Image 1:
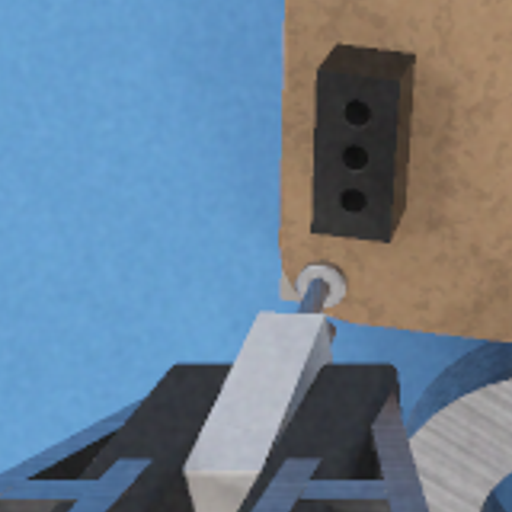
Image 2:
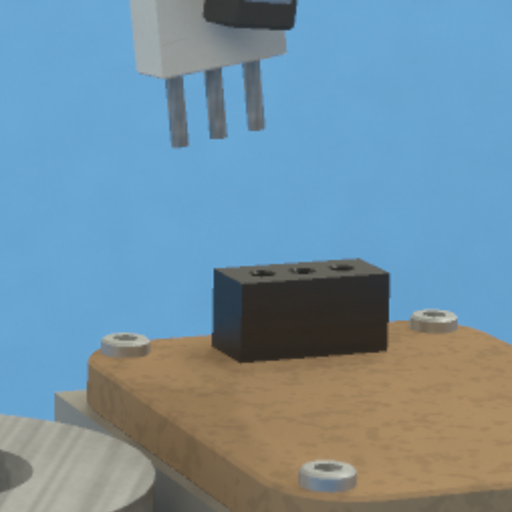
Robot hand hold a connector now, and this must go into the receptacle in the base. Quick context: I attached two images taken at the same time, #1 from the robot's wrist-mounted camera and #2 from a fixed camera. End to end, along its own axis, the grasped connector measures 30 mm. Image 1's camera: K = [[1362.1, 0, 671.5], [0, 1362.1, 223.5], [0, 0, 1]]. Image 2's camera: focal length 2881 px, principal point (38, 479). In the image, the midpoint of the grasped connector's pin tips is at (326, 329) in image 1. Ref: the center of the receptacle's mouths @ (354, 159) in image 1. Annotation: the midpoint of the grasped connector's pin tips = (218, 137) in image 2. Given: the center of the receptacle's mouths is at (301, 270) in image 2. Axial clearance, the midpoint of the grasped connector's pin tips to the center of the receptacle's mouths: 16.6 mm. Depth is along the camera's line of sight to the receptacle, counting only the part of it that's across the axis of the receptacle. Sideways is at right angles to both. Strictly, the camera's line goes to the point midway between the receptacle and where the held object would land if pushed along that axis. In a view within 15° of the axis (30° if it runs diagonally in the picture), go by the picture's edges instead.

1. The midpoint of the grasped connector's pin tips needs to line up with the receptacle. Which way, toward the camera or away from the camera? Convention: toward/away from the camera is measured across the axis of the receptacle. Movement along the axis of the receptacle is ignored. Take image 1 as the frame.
Toward

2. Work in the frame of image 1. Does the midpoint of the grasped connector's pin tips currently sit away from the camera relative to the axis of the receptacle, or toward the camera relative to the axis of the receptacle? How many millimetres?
Away, 10 mm

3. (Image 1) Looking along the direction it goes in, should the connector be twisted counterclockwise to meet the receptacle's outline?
No.

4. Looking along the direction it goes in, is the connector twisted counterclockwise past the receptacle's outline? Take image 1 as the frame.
Yes.

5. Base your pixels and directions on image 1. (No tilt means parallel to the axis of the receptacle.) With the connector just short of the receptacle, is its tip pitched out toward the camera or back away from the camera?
Out toward the camera

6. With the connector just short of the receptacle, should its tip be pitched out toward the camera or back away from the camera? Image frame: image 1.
Back away from the camera
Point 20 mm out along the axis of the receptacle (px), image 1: (308, 238)
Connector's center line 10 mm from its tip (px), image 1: (301, 392)
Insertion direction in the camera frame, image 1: [0.00, -0.41, 0.91]
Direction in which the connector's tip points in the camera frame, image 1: [0.02, -0.52, 0.86]
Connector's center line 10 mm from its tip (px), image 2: (210, 51)
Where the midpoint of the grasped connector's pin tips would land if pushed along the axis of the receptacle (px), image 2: (215, 279)
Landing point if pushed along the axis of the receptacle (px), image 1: (361, 256)

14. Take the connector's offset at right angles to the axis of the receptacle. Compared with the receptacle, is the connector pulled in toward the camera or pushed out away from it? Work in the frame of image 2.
Pulled in

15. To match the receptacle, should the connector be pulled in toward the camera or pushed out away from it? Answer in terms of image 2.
Pushed out
